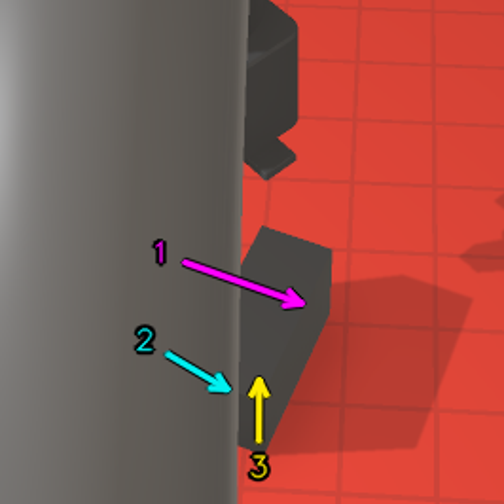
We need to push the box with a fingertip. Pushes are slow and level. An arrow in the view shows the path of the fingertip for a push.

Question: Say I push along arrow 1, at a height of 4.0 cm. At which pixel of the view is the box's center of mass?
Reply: (262, 340)

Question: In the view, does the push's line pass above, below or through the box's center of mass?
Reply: Above it

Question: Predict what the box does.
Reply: It slides, and turns clockwise by about 55° (seen from above).
